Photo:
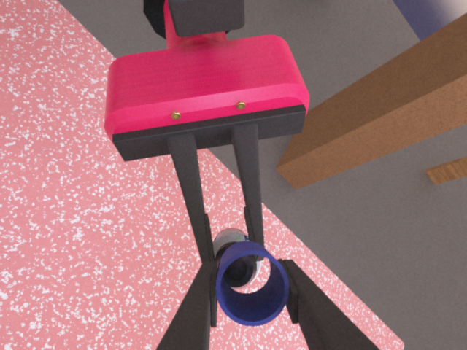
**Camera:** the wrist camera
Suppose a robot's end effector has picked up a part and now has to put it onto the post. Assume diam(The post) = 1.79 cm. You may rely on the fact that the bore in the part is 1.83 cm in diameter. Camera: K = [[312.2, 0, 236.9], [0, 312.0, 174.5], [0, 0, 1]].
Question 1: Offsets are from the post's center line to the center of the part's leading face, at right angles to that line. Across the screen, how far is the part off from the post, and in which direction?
4.0 mm to the right
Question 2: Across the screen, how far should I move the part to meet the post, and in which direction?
4.0 mm to the left
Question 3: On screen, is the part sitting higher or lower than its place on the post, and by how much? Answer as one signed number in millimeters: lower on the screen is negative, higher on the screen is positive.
+0.8 mm
